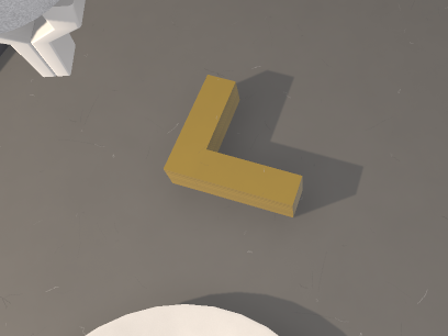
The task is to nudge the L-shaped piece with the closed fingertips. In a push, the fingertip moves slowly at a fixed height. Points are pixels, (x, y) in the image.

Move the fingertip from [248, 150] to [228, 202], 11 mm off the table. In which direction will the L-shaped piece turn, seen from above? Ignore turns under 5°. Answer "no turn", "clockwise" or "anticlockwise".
clockwise
